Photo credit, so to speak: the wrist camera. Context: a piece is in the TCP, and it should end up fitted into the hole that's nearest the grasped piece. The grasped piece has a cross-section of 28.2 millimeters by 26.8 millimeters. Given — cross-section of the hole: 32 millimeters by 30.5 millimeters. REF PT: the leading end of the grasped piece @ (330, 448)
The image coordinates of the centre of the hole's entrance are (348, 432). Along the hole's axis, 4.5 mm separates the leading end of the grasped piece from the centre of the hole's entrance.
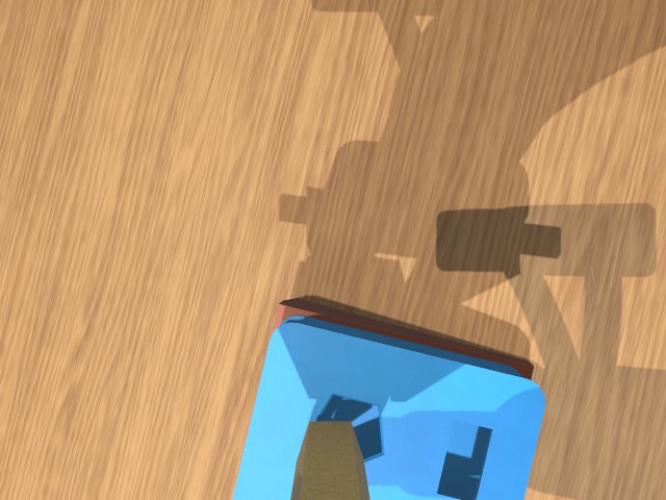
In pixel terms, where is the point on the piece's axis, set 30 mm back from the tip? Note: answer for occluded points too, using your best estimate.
(330, 493)
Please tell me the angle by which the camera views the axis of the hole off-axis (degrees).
24.6 degrees
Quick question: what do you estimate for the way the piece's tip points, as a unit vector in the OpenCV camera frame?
[0.00, 0.00, 1.00]
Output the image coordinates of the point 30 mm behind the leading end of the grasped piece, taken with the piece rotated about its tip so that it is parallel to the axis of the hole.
(327, 492)
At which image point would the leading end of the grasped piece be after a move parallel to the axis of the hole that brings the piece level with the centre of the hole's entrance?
(330, 443)
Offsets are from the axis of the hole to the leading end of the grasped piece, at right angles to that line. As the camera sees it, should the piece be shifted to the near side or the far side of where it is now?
the near side
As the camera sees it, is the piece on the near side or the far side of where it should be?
the far side
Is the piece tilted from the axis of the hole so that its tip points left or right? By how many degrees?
Left, 2.1 degrees
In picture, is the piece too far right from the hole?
No
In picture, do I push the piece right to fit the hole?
Yes
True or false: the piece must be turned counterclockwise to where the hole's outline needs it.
False
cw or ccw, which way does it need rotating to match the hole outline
cw
